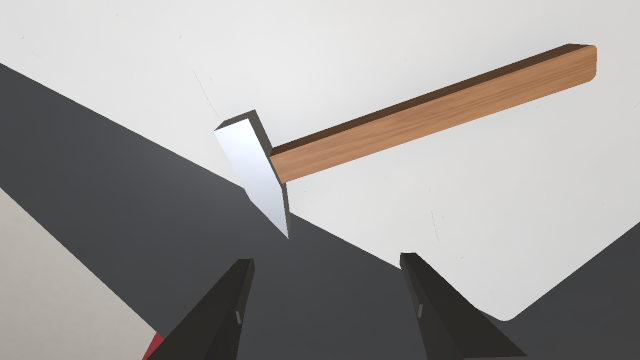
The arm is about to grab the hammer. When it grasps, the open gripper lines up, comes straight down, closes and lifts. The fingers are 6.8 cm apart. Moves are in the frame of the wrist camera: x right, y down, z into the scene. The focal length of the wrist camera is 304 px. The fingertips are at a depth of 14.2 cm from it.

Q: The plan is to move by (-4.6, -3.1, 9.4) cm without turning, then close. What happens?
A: It's held firmly, and lifts cleanly.

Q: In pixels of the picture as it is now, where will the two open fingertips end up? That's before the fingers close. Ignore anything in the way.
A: (221, 190) and (309, 186)

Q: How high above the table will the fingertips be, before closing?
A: 1.8 cm

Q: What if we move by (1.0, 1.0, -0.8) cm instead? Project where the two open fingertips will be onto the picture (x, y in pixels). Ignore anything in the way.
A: (273, 291) and (428, 285)

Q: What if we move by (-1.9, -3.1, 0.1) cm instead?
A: (214, 196) and (357, 191)

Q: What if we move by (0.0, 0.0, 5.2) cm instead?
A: (271, 241) and (378, 237)

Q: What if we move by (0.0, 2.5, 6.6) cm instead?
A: (275, 272) and (374, 269)

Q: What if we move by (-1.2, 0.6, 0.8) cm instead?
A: (232, 271) and (370, 266)

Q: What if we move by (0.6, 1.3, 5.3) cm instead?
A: (281, 260) and (387, 256)

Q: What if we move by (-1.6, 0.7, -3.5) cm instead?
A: (188, 309) and (381, 302)

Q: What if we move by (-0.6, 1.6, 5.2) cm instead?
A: (262, 265) and (368, 261)
